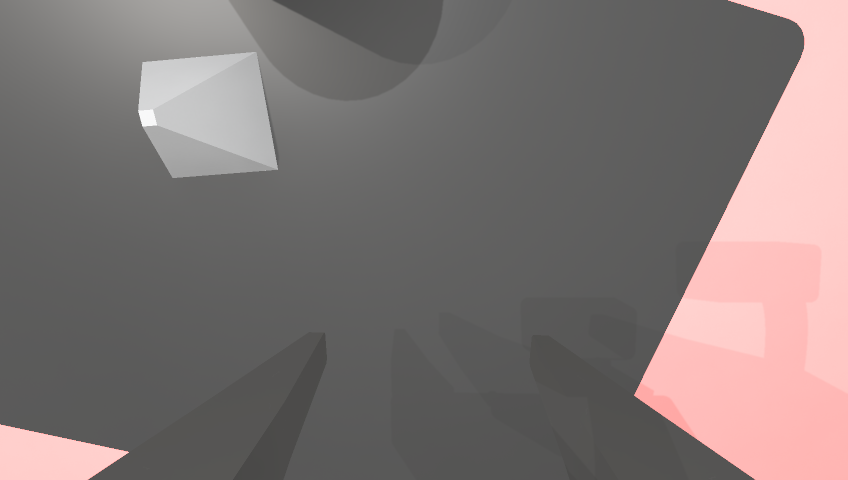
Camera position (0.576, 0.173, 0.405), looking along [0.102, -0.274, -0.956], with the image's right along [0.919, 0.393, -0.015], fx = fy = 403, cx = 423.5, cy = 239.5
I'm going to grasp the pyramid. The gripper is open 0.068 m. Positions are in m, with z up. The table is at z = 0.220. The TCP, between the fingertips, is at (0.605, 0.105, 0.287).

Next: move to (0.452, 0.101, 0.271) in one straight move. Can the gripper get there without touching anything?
Yes

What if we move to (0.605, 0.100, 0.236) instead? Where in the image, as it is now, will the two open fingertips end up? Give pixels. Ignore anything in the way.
(351, 295) and (500, 297)

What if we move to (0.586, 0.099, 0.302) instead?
(249, 367) and (477, 370)

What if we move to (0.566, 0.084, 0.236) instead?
(259, 292) and (407, 293)

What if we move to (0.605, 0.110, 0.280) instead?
(336, 322) and (532, 325)
